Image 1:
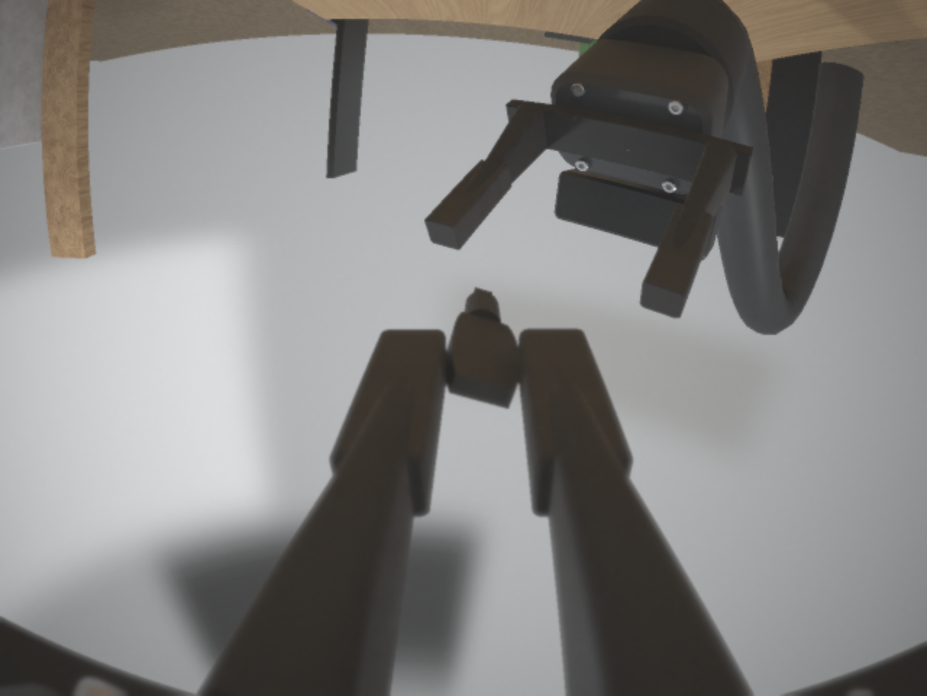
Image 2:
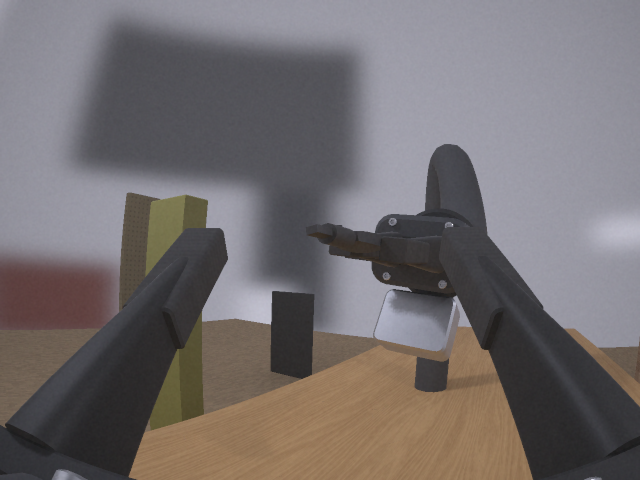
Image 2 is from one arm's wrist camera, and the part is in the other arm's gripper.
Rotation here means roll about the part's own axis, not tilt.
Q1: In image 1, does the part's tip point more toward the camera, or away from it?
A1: Away

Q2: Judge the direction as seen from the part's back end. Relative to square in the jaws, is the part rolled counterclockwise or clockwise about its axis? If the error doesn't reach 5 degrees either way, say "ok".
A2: Clockwise
